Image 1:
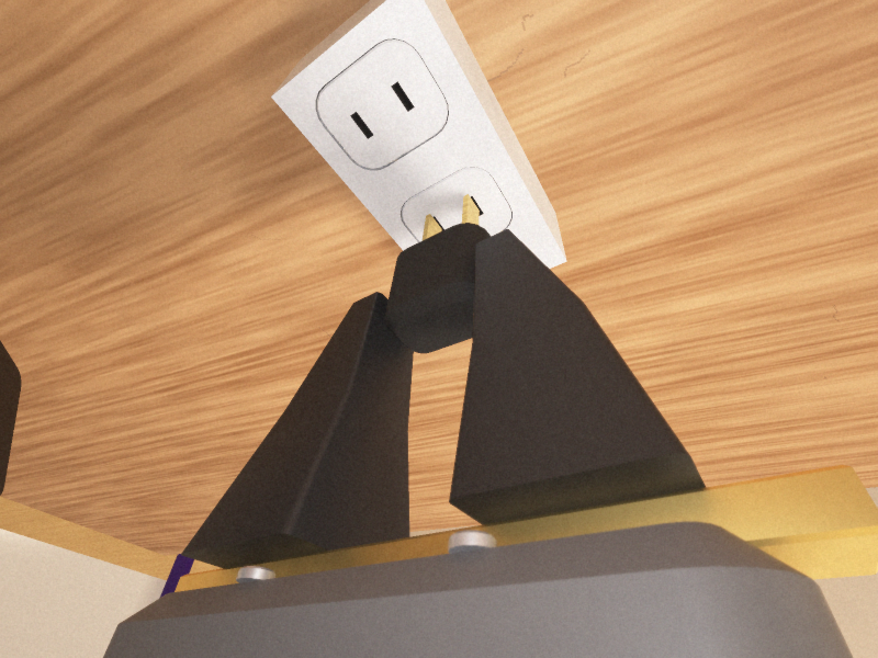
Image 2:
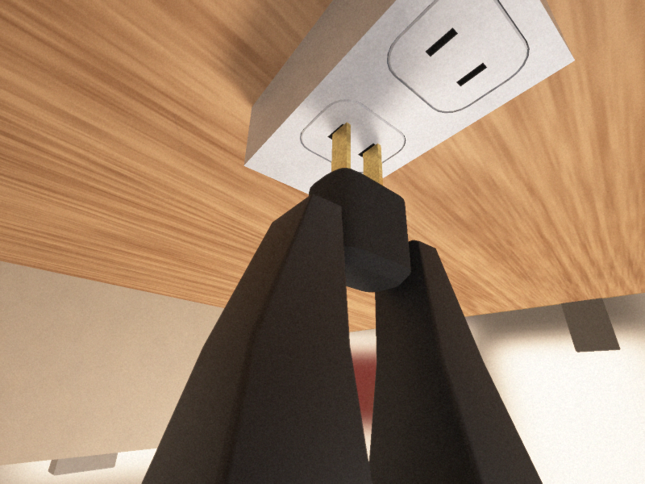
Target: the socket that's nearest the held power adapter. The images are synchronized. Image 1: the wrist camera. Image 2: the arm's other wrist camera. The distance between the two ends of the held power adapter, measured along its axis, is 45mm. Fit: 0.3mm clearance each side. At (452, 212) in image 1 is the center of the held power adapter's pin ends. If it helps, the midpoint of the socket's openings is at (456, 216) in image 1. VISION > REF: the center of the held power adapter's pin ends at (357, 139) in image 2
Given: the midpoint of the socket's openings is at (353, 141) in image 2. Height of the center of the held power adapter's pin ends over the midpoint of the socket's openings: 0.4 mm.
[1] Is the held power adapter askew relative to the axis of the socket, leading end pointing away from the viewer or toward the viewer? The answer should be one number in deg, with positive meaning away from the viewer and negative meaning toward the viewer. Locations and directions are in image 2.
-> 1

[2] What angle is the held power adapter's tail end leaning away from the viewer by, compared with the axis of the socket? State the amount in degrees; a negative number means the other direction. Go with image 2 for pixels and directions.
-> -1

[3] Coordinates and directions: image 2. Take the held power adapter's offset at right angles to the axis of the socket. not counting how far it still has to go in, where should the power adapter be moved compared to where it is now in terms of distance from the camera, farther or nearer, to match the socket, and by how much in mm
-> farther, 1.4 mm

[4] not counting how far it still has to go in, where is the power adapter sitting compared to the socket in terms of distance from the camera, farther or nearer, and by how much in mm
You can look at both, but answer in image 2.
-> nearer, 1.4 mm

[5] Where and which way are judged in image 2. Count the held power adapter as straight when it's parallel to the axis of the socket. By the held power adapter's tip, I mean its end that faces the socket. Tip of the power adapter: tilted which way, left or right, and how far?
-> 2° to the right
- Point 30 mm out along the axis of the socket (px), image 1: (453, 285)
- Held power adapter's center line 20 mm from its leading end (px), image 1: (448, 257)
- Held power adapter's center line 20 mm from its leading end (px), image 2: (357, 194)
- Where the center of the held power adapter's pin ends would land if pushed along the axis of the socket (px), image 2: (357, 138)
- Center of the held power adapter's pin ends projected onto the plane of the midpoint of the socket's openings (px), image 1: (452, 211)

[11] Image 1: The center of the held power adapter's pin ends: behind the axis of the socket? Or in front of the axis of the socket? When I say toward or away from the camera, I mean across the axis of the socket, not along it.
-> In front

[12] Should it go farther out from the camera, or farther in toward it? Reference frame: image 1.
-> Farther out from the camera, 1.5 mm.
